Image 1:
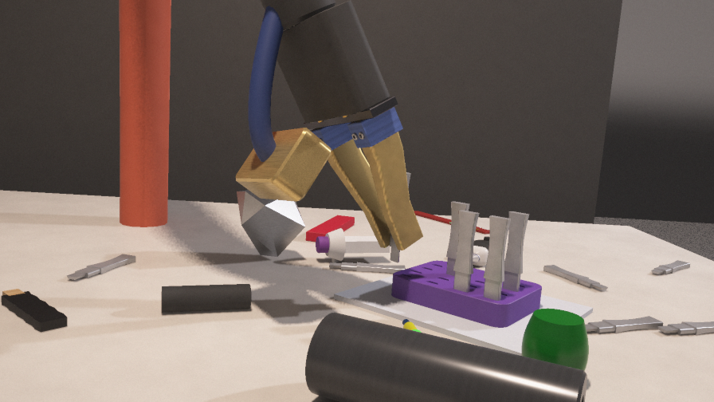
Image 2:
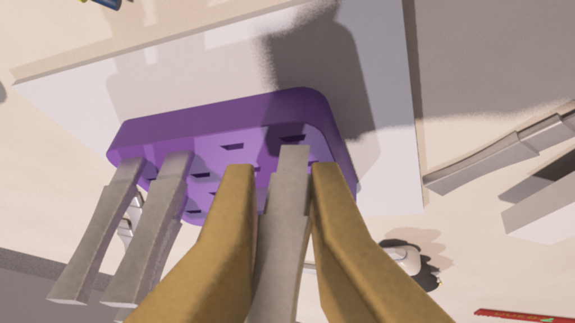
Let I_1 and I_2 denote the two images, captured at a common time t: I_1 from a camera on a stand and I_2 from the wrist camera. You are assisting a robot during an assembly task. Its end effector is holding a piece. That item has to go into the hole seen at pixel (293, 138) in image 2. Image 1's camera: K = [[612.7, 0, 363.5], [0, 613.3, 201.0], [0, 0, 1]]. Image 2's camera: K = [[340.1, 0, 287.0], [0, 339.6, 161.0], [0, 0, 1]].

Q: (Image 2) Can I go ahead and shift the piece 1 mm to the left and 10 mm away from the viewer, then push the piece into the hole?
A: No. Roll the piece 11 degrees anticlockwise, as seen from its back end. Then make that move, and guide it straight in.
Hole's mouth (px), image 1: (406, 275)
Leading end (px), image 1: (395, 261)
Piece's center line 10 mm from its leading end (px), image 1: (396, 248)
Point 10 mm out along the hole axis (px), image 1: (407, 262)
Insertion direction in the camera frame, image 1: [-0.07, 0.99, 0.16]
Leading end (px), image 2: (296, 147)
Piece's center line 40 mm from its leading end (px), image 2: (275, 286)
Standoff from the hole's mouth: 11 mm
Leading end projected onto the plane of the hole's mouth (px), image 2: (300, 119)
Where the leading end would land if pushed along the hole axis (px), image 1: (394, 275)
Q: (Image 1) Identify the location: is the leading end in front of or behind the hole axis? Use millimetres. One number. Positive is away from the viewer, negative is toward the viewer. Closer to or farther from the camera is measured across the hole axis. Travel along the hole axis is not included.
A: -4
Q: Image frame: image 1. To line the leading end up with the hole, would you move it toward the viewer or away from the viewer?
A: Away
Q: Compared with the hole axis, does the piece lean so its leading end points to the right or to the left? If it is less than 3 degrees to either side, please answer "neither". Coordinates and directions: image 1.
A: neither
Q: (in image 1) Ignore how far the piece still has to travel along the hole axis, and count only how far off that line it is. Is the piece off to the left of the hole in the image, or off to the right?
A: It's off to the left.
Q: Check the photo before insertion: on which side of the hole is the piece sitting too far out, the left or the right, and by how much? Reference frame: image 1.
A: The left, 9 mm
